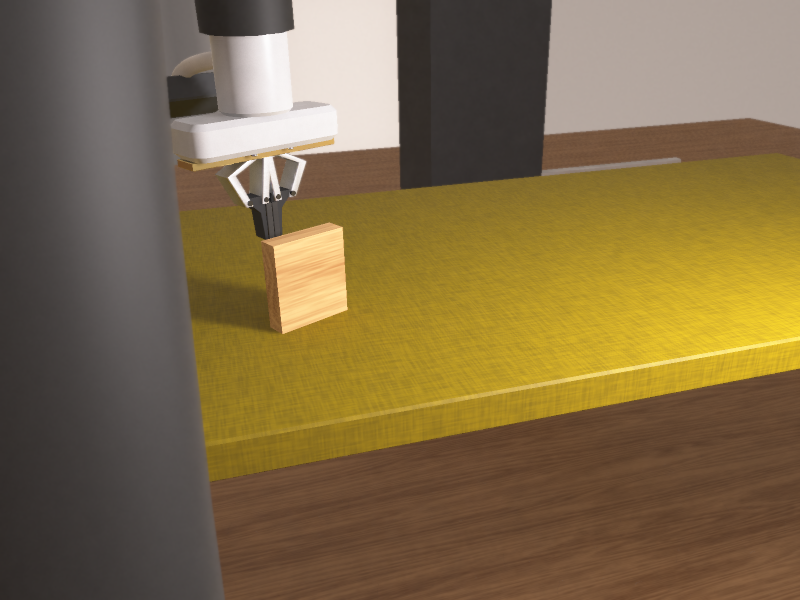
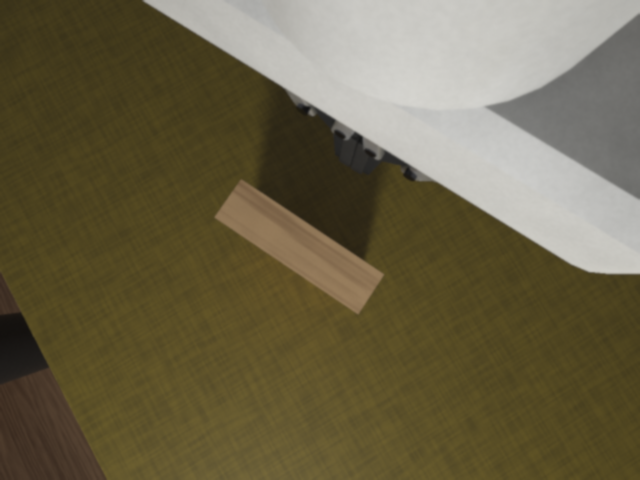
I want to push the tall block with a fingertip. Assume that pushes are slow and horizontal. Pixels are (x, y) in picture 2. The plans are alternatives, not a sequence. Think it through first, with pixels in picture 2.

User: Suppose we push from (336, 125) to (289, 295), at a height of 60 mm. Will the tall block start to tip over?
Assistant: Center of mass: (302, 251)
The push is 60 mm up, and the edge of the base is 10 mm past the center of mass.
Tipping takes table friction over about 0.2, and most tables have more.
Answer: Yes

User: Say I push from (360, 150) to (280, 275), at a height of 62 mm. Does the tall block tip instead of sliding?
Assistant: Center of mass: (302, 251)
The push is 62 mm up, and the edge of the base is 9 mm past the center of mass.
Tipping takes table friction over about 0.1, and most tables have more.
Answer: Yes
